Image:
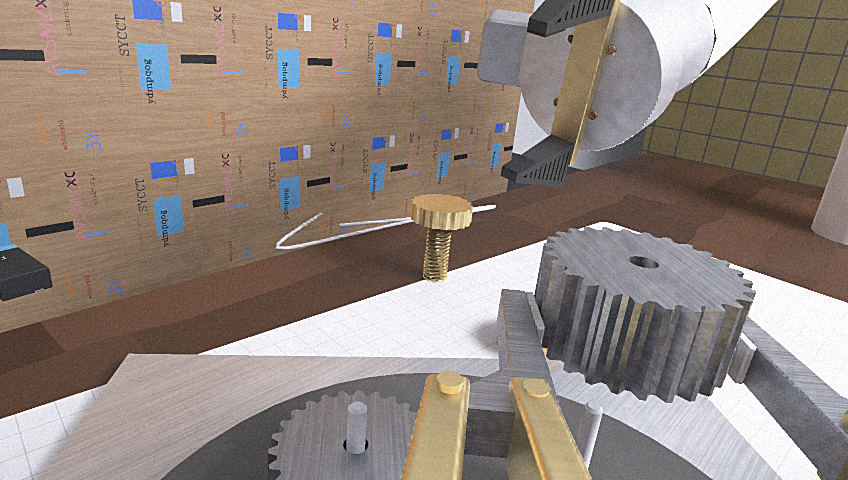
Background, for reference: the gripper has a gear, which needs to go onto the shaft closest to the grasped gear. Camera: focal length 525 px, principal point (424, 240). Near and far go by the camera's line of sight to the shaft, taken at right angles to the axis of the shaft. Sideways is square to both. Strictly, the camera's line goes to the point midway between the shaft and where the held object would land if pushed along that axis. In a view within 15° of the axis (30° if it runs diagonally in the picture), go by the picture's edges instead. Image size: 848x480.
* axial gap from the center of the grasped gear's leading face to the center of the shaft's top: 25.7 mm
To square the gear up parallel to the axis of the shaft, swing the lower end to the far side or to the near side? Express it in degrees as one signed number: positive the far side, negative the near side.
0
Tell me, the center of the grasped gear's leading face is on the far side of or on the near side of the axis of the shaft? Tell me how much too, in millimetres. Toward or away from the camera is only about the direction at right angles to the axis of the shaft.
6.7 mm to the near side
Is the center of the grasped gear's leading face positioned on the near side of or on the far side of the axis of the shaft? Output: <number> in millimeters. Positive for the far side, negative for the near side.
-6.7
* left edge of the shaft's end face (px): (588, 403)
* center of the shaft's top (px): (594, 405)
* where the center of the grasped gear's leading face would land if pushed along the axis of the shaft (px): (600, 423)
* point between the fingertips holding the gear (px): (618, 317)
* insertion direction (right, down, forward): [-0.09, 0.92, 0.37]
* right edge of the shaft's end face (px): (600, 407)
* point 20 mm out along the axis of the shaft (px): (609, 345)
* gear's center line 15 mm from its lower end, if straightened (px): (636, 287)
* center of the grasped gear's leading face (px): (622, 341)
